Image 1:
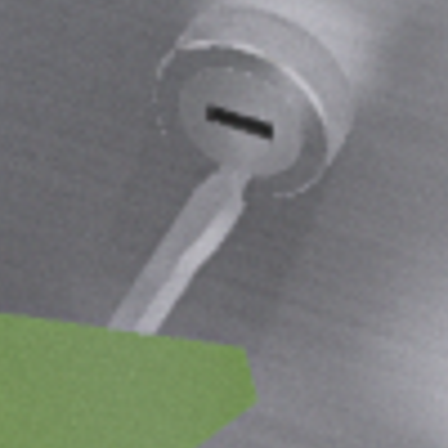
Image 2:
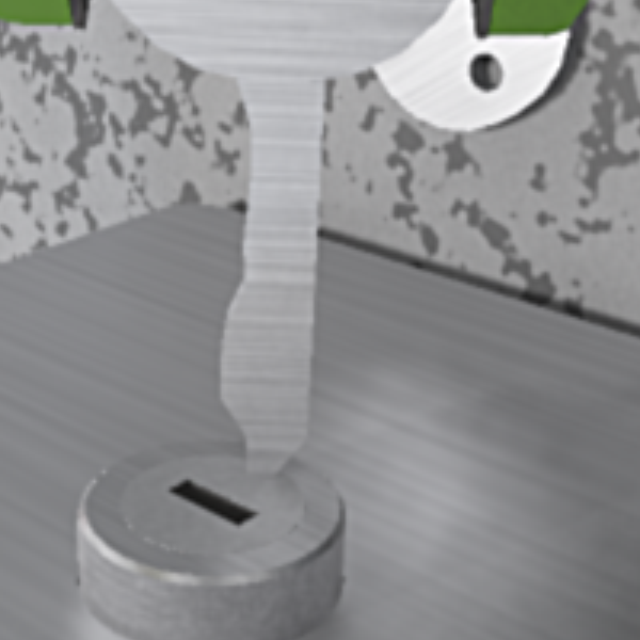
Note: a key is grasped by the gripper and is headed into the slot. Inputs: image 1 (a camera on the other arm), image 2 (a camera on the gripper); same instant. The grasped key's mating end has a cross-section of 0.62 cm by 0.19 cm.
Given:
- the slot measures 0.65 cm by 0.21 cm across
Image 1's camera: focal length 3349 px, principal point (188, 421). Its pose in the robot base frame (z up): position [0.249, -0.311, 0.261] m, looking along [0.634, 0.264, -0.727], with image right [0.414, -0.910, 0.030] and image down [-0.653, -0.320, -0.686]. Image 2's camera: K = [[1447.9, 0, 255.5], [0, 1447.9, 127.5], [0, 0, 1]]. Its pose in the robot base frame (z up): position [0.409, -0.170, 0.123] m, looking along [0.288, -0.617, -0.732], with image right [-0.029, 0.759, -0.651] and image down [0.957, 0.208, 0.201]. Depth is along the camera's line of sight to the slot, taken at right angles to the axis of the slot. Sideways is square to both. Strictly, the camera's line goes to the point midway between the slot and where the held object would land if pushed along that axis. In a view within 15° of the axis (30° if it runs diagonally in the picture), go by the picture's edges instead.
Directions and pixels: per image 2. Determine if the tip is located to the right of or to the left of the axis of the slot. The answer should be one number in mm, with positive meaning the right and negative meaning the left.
3.1
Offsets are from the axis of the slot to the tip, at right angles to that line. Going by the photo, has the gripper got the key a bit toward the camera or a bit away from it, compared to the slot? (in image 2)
A bit away from the camera, 4.2 mm.
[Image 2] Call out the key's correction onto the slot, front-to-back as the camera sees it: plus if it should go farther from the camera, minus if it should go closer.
-4.2 mm
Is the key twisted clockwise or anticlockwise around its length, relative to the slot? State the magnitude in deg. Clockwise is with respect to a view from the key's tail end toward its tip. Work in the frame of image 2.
anticlockwise, 39 degrees
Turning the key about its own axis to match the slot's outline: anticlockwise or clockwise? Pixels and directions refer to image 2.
clockwise
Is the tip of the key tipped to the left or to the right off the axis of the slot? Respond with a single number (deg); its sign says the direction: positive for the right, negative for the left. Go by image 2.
-1
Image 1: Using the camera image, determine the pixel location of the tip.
(240, 167)
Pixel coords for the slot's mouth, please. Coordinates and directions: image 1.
(240, 122)
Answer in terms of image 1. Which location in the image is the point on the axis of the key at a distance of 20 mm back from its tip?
(149, 309)
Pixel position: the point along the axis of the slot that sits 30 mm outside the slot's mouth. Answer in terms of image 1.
(99, 334)
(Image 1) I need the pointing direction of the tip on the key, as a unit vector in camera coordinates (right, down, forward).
[0.41, -0.67, 0.62]
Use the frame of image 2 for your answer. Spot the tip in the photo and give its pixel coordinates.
(259, 469)
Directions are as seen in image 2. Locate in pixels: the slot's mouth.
(212, 502)
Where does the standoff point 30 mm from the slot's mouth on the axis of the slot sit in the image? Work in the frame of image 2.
(219, 62)
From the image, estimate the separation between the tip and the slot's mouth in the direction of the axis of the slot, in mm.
0.2 mm
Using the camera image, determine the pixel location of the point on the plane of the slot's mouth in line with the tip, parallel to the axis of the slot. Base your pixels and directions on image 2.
(259, 471)
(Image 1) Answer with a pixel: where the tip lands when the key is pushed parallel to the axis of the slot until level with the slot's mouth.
(241, 166)
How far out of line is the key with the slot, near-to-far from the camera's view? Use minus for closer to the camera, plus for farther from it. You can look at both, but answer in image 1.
+4.7 mm
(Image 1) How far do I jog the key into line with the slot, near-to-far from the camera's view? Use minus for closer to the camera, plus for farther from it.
-4.7 mm
